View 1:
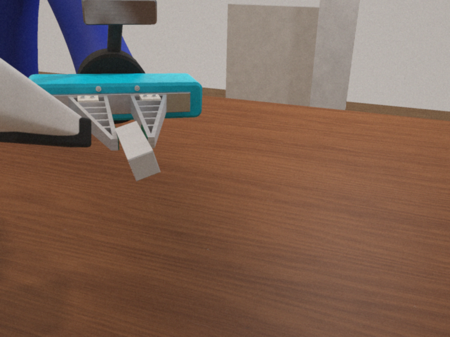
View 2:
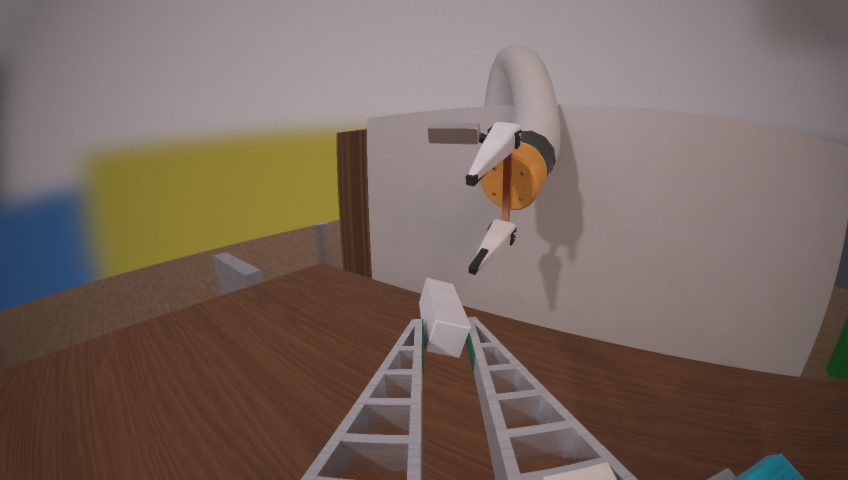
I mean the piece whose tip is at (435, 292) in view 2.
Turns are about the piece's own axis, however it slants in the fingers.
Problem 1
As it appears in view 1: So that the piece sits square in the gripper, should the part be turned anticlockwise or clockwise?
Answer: clockwise
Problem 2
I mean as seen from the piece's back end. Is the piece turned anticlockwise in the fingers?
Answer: no
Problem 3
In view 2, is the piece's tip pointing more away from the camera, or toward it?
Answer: away
